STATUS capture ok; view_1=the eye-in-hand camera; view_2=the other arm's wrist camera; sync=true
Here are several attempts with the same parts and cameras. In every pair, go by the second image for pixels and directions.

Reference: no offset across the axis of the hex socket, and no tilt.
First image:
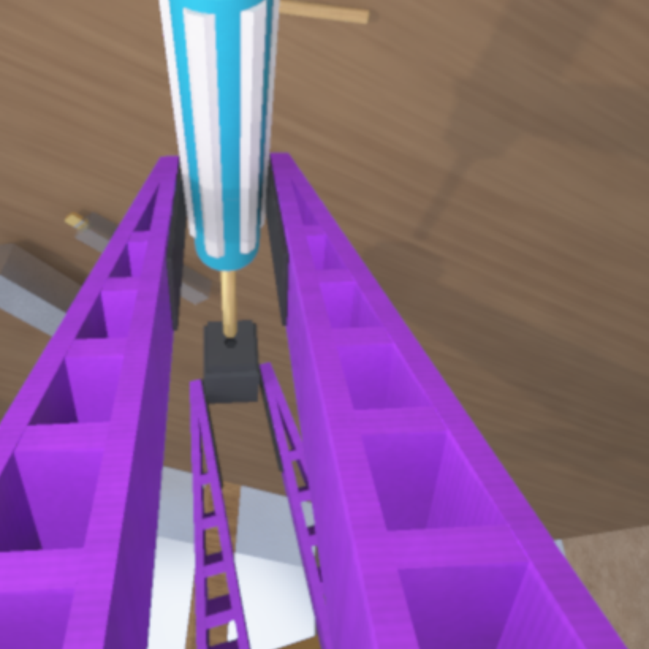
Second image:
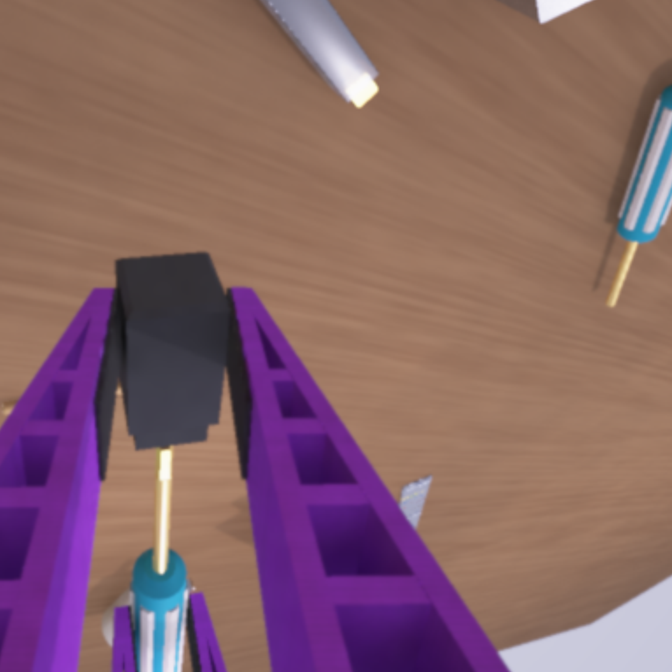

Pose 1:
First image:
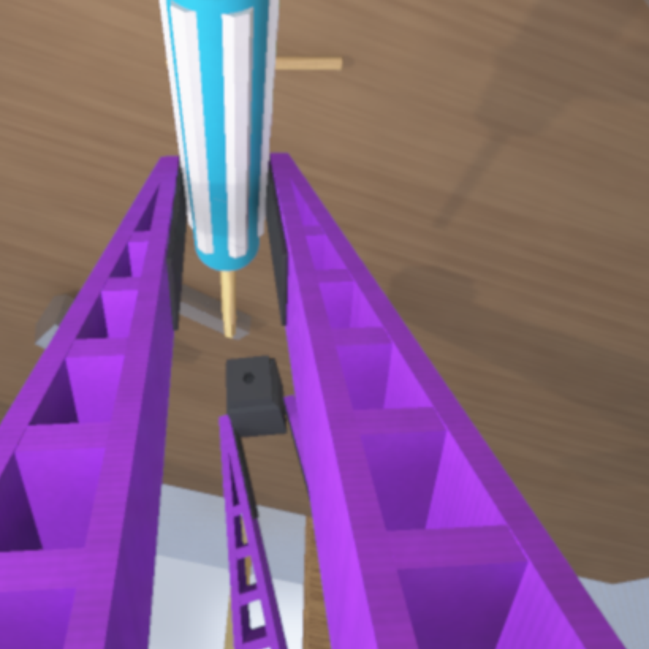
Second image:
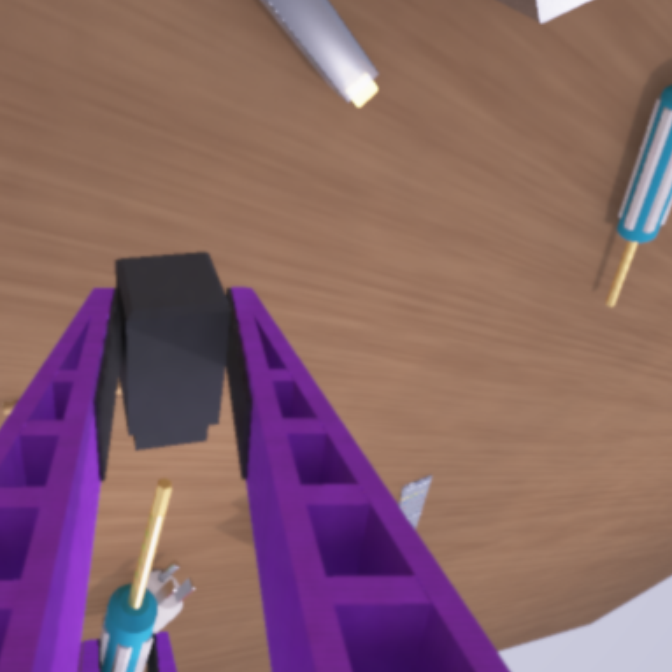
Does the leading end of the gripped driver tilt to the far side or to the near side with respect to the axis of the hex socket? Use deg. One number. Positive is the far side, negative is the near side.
4.9
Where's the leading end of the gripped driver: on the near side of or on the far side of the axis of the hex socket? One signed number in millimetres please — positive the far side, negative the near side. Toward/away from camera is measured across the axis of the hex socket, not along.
3.8
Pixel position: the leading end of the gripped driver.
(165, 483)
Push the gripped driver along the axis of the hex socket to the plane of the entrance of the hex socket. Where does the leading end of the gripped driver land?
(168, 404)

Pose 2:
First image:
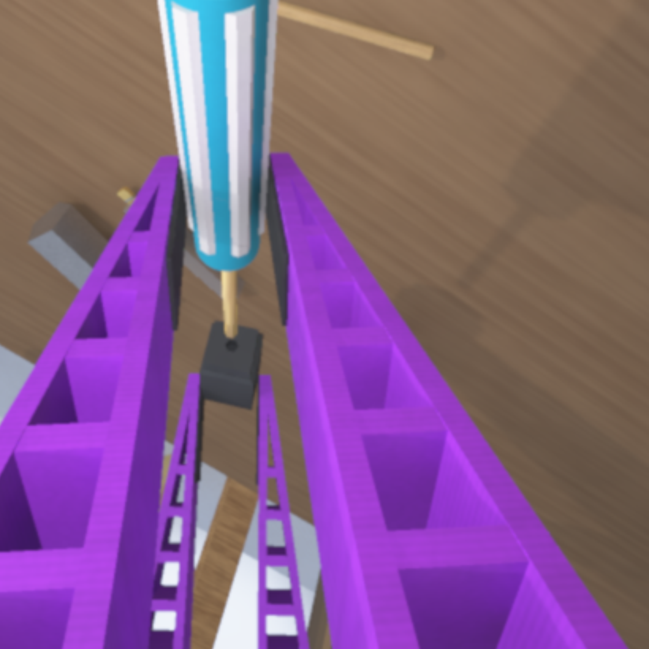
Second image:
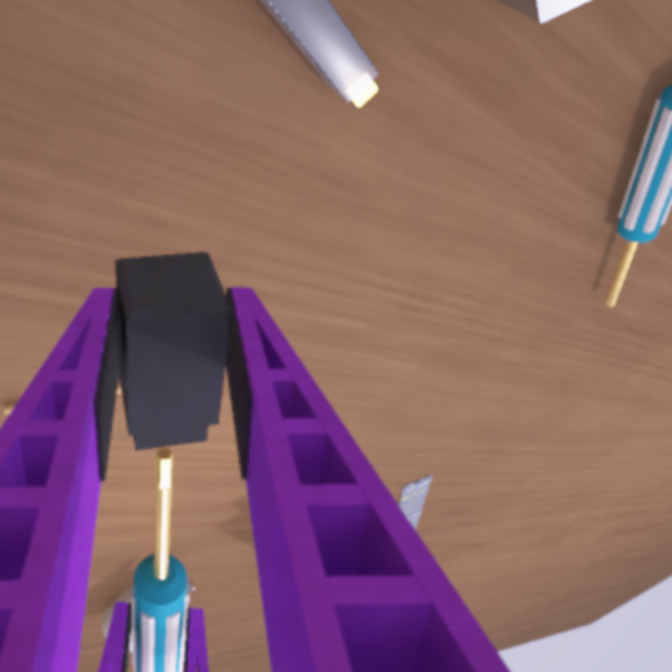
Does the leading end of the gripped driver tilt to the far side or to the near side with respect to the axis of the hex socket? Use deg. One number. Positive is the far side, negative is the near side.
-0.1
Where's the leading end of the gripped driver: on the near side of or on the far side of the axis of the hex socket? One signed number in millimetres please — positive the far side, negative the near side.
-0.1
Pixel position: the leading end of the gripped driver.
(164, 453)
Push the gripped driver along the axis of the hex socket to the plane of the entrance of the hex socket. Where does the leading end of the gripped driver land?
(165, 419)
